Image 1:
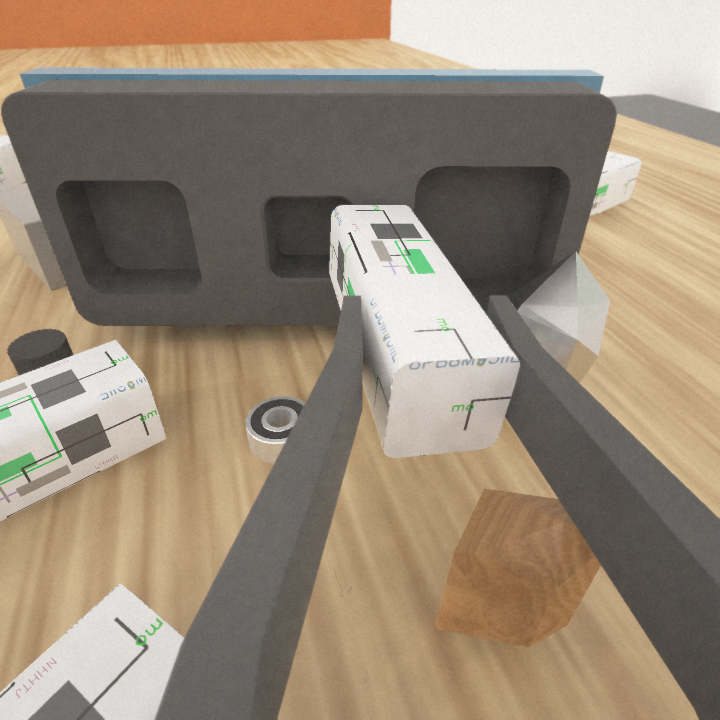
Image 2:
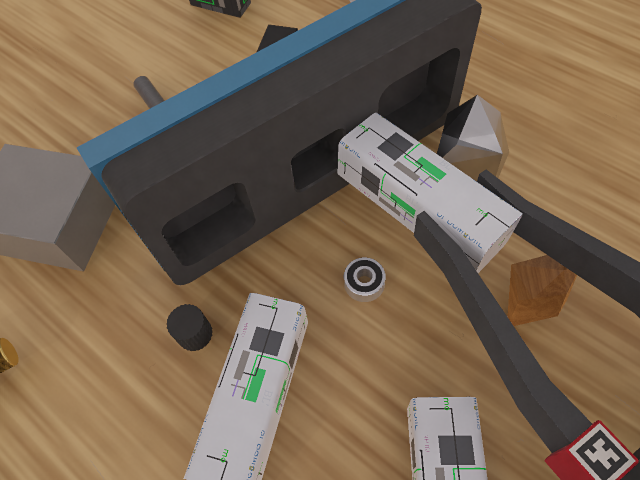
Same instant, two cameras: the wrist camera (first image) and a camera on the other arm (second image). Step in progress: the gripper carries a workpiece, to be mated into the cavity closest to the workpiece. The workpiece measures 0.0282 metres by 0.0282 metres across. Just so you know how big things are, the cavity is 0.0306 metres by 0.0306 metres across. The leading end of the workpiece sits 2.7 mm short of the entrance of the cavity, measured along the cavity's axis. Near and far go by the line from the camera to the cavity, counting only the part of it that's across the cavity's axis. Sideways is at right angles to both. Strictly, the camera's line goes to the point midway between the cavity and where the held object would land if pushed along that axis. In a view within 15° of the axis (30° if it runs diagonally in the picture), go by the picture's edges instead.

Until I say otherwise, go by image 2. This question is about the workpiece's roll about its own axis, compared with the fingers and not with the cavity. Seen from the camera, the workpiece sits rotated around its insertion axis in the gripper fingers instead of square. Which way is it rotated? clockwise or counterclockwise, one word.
clockwise
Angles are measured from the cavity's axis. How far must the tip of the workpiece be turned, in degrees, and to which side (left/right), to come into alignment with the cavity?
9 degrees, right
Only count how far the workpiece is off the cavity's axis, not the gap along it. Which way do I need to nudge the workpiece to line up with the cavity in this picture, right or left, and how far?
Left, 20 mm
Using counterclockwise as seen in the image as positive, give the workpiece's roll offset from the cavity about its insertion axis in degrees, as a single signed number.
-4
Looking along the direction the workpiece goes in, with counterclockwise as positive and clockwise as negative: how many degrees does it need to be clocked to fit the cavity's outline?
4°
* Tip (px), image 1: [370, 244]
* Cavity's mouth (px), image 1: [309, 241]
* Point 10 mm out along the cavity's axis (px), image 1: [307, 253]
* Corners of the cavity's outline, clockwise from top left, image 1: [261, 198], [352, 198], [353, 279], [271, 279]
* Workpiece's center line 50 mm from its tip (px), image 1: [407, 322]
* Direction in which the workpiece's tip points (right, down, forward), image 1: [-0.20, -0.60, 0.78]
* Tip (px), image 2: [357, 144]
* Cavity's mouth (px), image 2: [319, 161]
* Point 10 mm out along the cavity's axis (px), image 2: [331, 174]
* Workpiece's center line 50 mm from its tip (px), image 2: [434, 201]
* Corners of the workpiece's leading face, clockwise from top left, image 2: [338, 140], [378, 109], [373, 147], [337, 177]
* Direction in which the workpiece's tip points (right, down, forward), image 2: [-0.71, -0.60, 0.37]
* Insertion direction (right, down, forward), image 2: [-0.57, -0.71, 0.42]
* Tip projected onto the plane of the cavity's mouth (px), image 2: [353, 140]
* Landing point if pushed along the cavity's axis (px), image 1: [369, 240]
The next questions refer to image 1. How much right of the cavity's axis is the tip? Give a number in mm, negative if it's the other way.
21
